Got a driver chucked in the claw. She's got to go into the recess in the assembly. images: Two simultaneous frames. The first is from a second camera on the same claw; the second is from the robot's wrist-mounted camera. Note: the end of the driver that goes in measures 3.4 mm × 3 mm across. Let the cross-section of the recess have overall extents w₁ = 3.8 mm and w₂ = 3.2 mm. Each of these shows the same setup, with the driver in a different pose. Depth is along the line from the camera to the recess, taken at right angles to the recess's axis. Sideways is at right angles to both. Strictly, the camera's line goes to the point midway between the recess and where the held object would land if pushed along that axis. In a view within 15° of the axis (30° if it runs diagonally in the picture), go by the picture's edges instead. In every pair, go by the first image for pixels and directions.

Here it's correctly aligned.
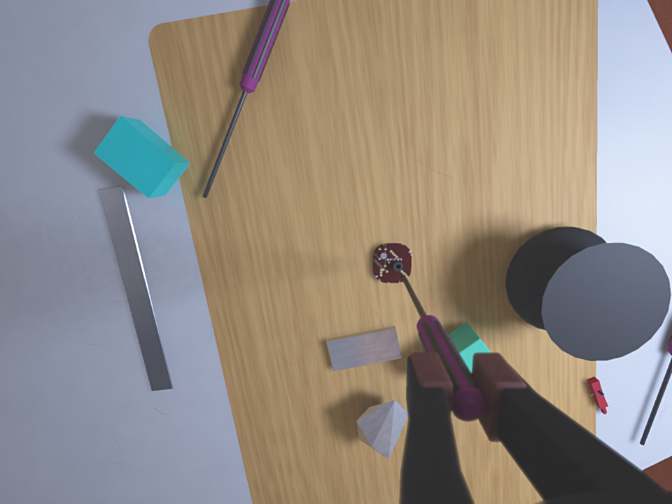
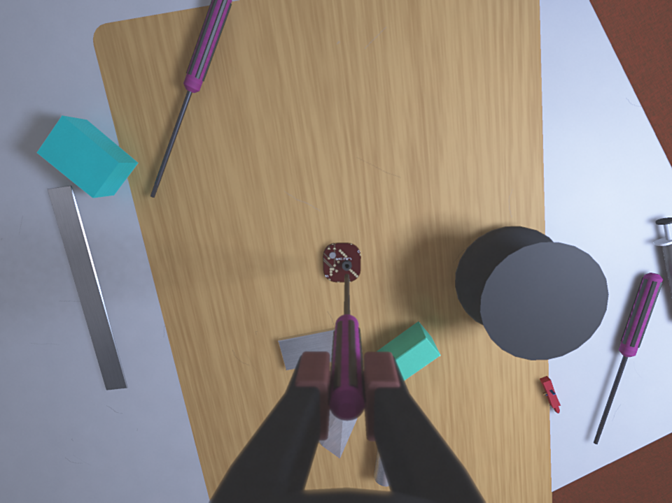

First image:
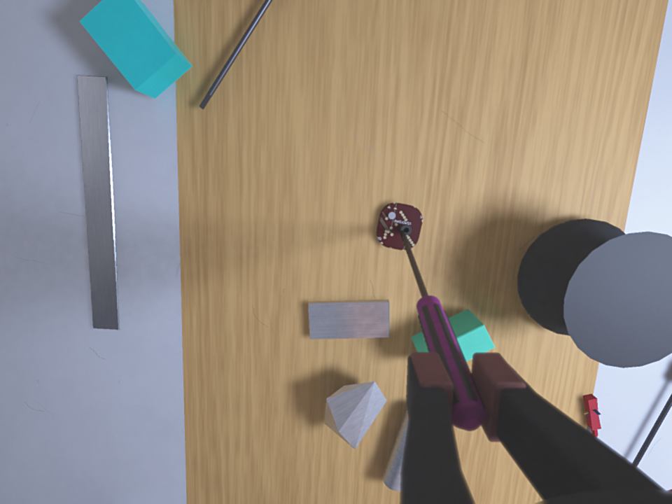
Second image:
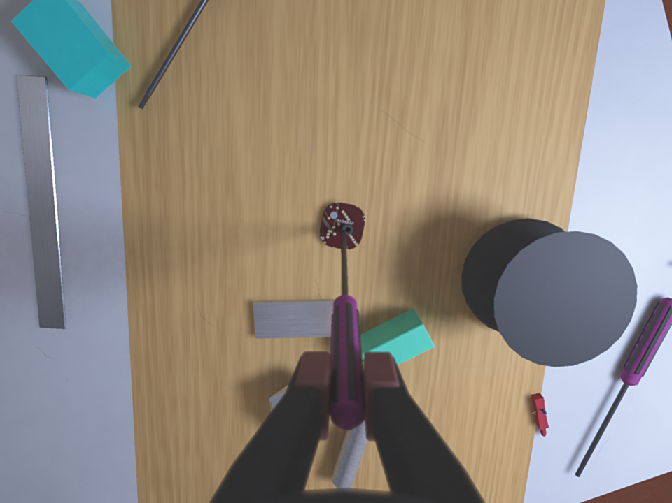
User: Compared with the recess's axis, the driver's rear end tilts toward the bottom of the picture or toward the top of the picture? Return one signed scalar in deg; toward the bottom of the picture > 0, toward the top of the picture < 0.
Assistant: +16
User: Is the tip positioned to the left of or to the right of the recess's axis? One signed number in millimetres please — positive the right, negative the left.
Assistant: -3
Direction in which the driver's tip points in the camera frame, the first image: [0.01, -0.45, 0.89]

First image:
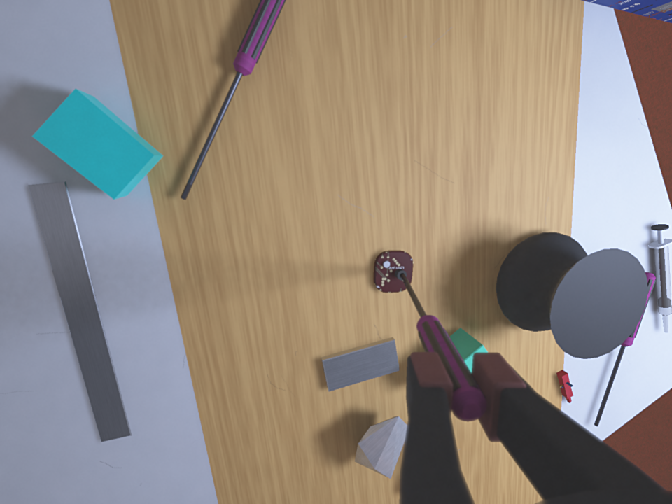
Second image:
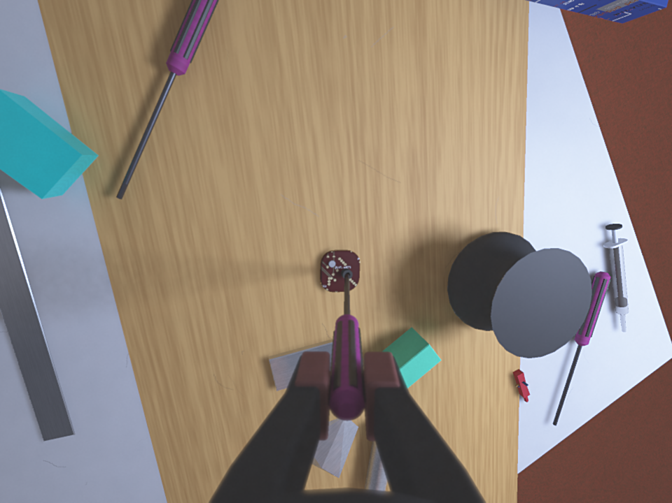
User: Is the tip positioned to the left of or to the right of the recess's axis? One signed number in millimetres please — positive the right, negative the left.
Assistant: -3
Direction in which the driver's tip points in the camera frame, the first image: [0.03, -0.22, 0.98]

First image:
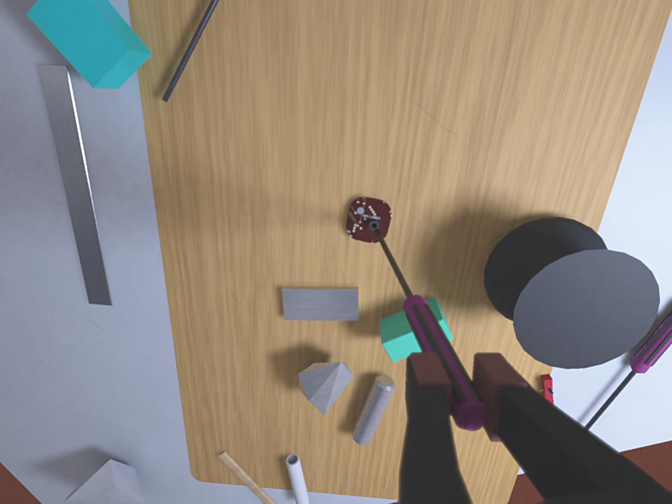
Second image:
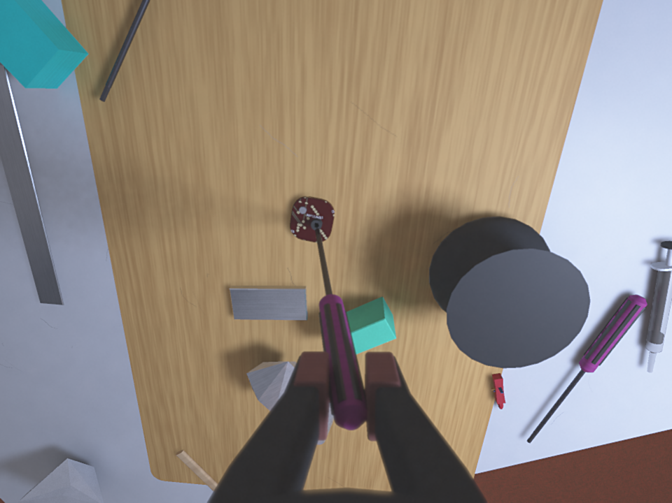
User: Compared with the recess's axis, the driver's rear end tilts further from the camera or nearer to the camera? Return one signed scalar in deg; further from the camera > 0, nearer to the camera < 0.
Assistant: +6
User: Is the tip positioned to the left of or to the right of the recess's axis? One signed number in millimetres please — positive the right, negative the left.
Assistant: +1
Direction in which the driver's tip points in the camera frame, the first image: [-0.12, -0.46, 0.88]

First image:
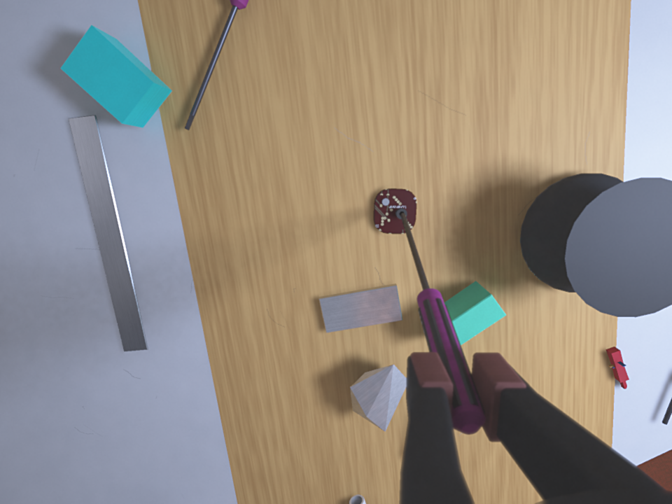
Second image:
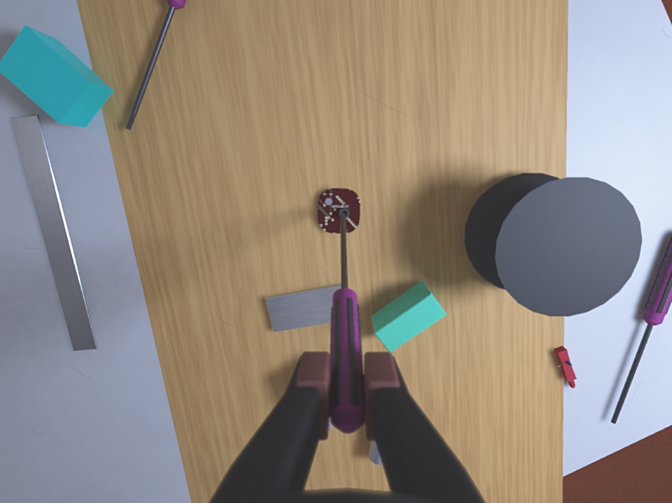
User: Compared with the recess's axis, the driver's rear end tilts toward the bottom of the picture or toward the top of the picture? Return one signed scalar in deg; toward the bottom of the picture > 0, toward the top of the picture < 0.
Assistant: +20
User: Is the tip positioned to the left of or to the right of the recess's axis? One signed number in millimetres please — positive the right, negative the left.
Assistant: -1
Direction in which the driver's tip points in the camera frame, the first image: [0.00, -0.54, 0.84]
